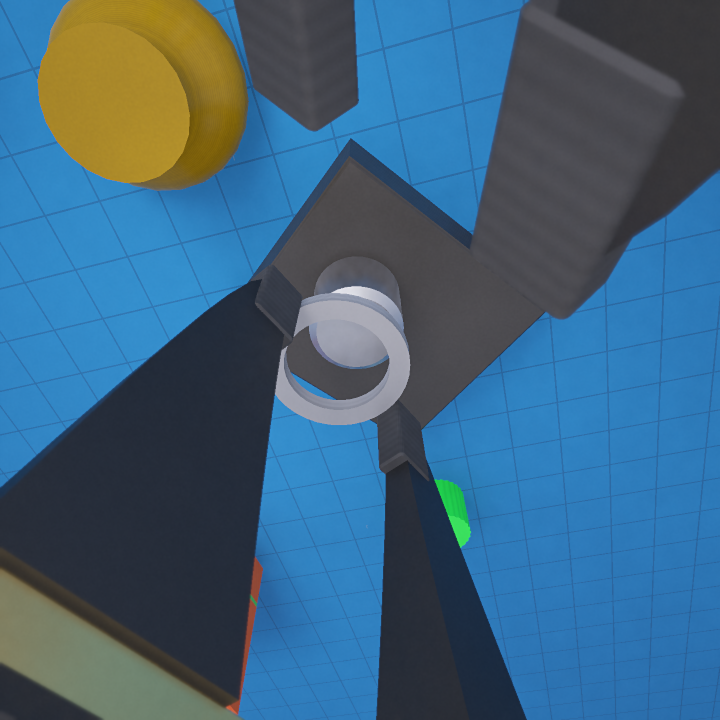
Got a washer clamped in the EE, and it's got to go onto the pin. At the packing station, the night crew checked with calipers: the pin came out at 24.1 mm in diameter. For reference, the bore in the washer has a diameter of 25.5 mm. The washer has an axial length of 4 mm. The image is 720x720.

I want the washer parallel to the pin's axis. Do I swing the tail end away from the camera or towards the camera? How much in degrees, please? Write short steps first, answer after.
Leading end at x=337, y=357
10 mm back along its center line: x=335, y=379
If it were straight, that would be at x=336, y=380
The difference has a component of 0.9 px towards the camera
At about 3.57 px/mm, that's 0.9 / 3.57 = 0.3 mm
Its tail end leans asin(0.3 / 10) = 2° that way, so its leading end points away from the camera
So: 2° away

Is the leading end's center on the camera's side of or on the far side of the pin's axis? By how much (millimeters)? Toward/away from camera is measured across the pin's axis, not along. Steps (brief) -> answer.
Leading end at x=337, y=357, pin at x=356, y=333
Gap along the axis ≈ 6.2 mm
Pushed straight on, it lands at x=338, y=344
Its miss has a component of 11.9 px away from the camera
Scale that way ≈ 3.41 px/mm
Offset = 11.9 / 3.41 = 3.5 mm
So: 3.5 mm to the far side
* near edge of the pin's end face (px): x=358, y=297
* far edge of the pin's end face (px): x=354, y=366
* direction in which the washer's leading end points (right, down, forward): [0.03, -0.52, 0.86]
